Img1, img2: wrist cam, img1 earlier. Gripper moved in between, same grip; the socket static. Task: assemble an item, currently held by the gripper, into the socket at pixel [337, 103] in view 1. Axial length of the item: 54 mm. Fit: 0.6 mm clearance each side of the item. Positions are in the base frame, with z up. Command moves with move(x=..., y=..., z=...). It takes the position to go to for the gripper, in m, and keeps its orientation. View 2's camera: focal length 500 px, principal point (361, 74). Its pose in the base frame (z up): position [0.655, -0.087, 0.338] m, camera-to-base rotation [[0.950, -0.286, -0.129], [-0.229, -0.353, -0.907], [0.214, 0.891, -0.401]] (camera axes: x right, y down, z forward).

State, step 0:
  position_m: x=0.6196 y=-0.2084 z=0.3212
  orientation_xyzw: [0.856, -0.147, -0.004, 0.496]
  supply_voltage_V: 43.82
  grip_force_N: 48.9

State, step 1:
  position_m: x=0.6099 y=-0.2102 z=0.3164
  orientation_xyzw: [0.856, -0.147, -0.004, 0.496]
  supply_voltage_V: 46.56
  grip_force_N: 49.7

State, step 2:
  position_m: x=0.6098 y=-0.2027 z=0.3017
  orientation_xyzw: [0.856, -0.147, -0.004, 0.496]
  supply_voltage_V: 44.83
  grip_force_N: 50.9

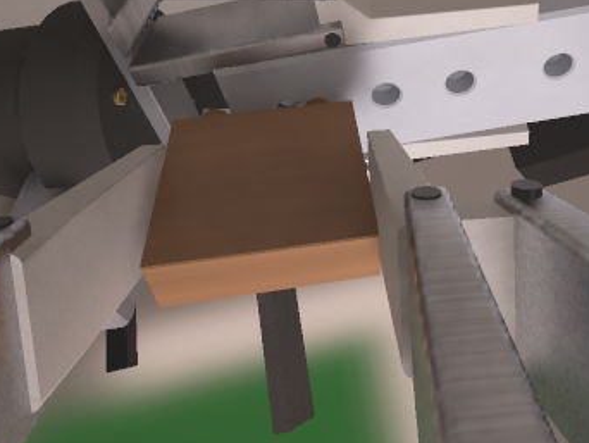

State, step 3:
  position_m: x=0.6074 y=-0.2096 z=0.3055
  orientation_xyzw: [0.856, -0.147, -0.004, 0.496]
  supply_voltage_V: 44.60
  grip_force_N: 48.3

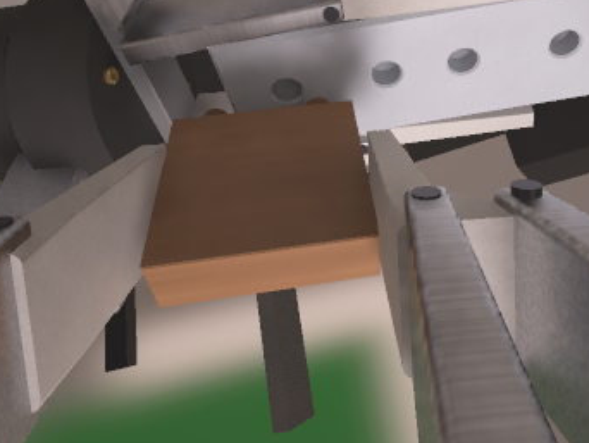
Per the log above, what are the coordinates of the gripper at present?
x=0.6074 y=-0.2096 z=0.3055

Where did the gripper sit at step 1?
x=0.6099 y=-0.2102 z=0.3164
